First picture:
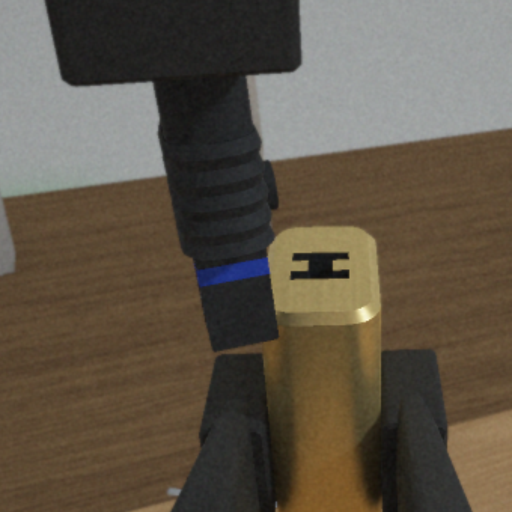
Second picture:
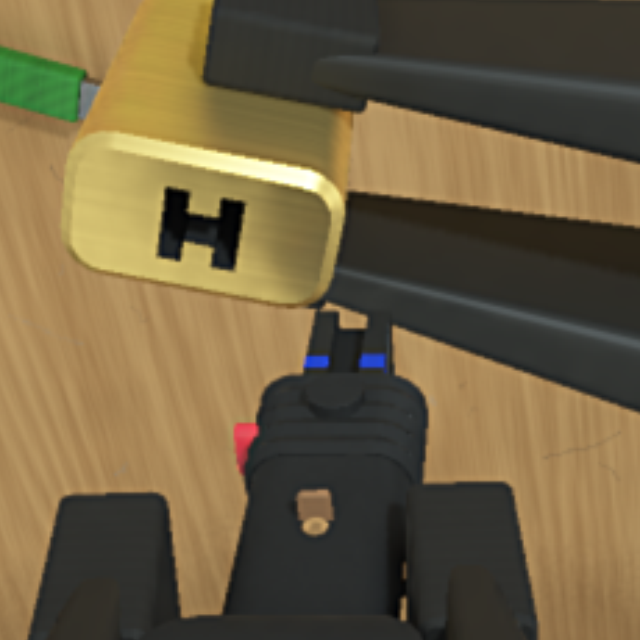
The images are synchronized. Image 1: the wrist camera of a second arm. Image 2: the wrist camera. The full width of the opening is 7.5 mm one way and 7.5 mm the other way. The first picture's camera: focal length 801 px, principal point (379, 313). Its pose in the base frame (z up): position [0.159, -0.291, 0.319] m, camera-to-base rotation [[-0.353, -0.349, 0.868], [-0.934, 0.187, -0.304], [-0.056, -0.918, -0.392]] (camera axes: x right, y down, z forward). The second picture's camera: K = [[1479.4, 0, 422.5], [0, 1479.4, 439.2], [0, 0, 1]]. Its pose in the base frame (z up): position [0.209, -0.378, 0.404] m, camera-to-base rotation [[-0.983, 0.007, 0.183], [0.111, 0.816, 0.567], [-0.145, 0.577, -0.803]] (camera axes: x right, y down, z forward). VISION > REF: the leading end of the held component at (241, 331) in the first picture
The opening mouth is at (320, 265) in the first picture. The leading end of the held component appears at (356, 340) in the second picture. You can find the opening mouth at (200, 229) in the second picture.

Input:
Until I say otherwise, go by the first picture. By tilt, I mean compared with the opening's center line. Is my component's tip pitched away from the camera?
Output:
No.

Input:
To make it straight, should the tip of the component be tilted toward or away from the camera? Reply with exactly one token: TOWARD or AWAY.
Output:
AWAY

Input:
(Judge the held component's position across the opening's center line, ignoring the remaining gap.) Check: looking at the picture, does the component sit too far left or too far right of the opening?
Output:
Too far left

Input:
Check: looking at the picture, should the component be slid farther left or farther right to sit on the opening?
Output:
Farther right

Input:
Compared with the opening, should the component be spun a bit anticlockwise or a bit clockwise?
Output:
clockwise

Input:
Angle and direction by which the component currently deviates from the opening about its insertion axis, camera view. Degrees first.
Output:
15° counterclockwise

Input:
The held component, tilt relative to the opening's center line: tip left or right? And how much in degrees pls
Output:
Right, 3°

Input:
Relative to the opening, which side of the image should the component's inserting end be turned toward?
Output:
Left

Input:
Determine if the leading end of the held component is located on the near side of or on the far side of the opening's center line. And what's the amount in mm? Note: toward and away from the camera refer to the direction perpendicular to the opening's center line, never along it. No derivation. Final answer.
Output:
Near side, 16 mm

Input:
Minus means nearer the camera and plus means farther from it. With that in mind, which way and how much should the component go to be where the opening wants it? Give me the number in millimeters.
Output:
+16 mm
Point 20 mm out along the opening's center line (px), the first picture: (313, 115)
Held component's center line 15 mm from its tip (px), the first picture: (219, 206)
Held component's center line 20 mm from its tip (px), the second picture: (335, 467)
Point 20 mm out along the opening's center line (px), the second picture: (171, 339)
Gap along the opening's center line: 1 mm
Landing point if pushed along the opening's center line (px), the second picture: (356, 337)
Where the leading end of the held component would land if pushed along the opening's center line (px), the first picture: (241, 334)

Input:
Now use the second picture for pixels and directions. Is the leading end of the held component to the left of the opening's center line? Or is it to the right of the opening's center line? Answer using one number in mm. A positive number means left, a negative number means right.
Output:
-16

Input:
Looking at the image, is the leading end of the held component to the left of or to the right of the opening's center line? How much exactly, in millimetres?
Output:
Right, 16 mm
